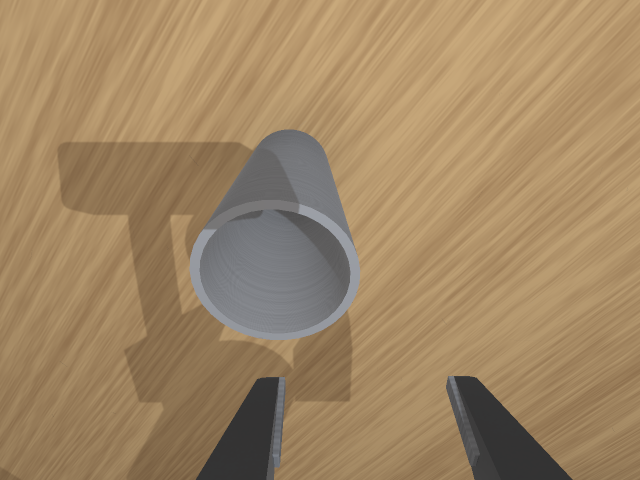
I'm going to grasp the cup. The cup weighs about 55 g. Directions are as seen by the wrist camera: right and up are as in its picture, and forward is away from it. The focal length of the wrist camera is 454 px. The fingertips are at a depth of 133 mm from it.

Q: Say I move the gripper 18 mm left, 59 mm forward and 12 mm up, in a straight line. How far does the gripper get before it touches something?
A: About 45 mm

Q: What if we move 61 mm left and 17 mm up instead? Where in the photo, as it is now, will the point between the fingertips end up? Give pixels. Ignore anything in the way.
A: (156, 322)

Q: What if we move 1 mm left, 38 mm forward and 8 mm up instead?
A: (352, 329)

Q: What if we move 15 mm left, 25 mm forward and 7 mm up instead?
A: (316, 339)

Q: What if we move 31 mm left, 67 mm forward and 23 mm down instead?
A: (280, 385)
